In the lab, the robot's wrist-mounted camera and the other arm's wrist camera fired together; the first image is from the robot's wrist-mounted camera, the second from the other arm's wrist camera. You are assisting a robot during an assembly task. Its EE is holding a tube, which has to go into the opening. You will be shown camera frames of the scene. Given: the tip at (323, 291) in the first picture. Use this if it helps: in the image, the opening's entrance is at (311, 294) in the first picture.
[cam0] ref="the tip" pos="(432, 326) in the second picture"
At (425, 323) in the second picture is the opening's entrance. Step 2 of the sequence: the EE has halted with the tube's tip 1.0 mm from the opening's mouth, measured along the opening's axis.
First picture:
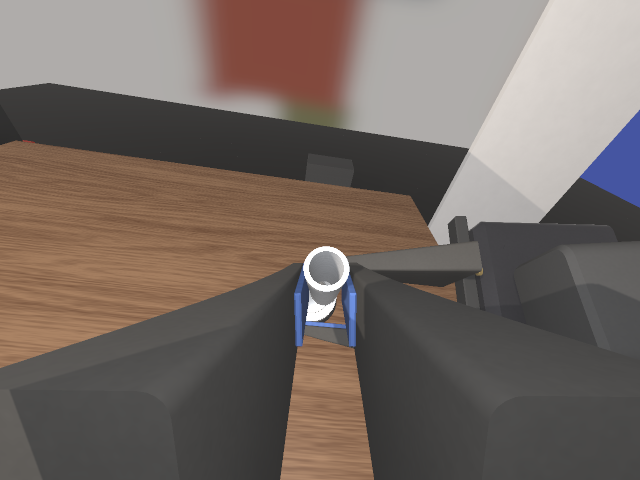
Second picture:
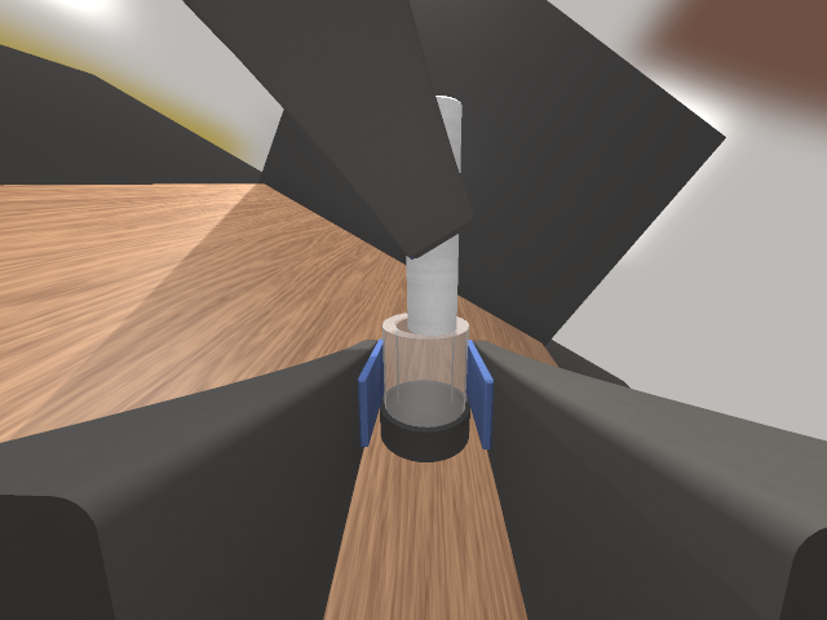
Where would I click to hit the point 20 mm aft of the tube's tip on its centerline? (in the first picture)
(324, 284)
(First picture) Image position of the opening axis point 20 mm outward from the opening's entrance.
(309, 287)
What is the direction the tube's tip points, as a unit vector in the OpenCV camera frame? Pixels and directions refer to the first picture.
[0.01, 0.35, 0.94]
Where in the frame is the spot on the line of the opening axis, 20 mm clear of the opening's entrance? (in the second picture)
(425, 249)
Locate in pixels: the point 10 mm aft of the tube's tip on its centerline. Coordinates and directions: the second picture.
(432, 288)
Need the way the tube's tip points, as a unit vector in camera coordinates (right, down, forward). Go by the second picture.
[0.02, 0.97, 0.26]
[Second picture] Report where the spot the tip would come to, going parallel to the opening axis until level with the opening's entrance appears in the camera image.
(432, 330)
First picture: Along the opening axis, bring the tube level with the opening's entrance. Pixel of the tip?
(323, 291)
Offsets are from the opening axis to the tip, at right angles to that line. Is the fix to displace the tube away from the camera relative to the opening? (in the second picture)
Yes
